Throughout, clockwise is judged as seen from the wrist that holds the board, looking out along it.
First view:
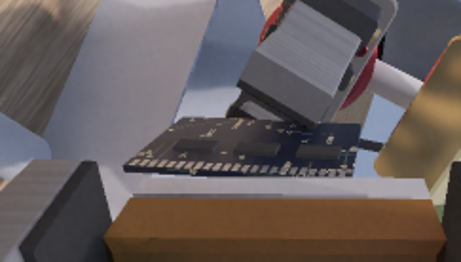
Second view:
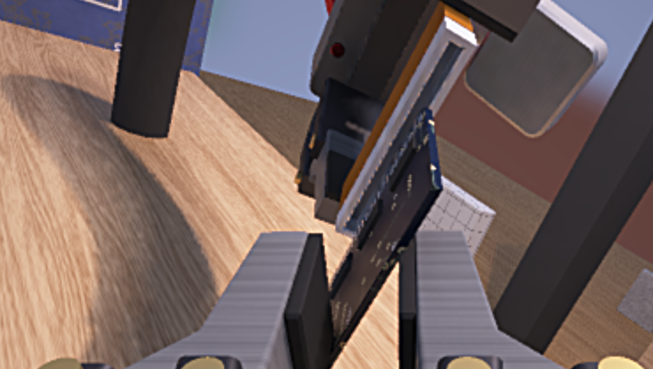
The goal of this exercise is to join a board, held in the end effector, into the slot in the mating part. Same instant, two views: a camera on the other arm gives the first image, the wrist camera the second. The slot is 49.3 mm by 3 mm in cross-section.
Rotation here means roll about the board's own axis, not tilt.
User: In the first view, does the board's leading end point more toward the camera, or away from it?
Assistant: Toward

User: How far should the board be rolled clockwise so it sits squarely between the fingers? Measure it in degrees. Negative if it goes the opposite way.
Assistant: -29

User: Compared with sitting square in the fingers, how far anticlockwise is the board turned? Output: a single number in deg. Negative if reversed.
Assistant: -29
